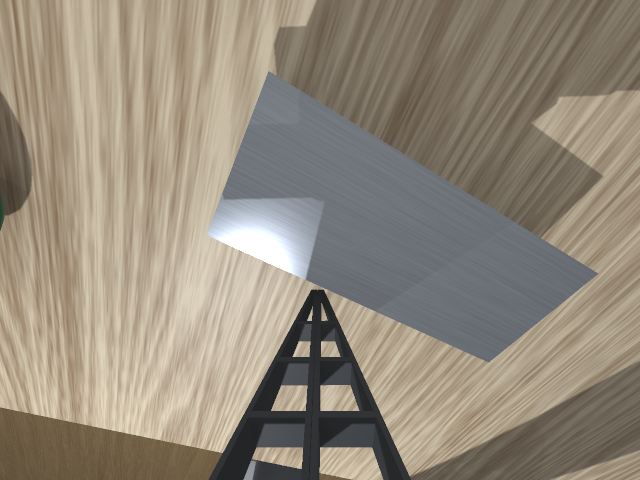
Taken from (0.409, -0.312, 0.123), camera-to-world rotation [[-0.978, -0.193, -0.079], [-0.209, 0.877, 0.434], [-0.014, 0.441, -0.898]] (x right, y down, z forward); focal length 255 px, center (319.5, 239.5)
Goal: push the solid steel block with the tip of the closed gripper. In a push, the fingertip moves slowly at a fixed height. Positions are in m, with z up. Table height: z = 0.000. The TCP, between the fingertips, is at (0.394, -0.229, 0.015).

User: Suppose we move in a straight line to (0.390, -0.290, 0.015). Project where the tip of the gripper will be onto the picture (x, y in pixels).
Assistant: (357, 182)

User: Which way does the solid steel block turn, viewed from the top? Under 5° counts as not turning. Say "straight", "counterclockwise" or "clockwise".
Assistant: clockwise

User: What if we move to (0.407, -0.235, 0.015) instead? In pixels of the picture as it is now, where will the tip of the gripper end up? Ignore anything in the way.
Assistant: (295, 280)

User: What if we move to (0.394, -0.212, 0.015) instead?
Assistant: (311, 318)
